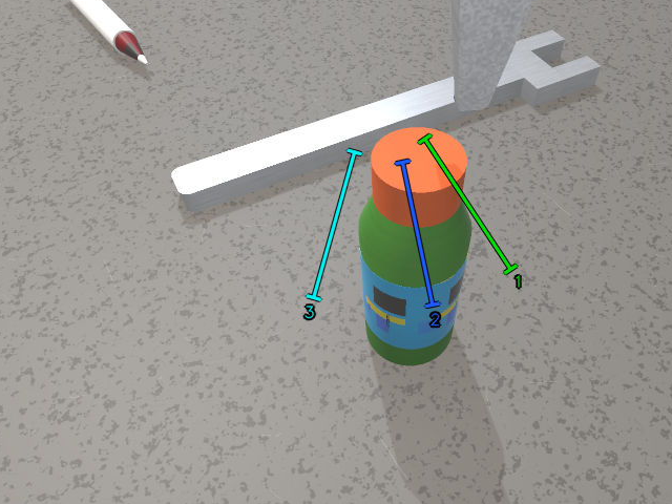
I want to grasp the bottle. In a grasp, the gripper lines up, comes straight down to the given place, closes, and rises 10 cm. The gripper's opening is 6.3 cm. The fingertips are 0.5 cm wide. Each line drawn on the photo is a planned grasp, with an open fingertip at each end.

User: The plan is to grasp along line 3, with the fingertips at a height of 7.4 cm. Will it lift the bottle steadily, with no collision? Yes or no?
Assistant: No
